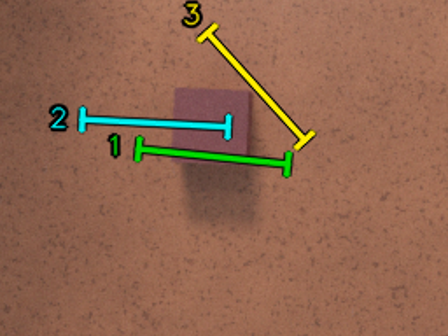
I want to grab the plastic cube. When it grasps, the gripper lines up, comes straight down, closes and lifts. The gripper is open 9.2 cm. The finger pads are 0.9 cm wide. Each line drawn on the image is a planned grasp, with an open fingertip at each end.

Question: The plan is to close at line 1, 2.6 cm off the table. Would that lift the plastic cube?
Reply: Yes.
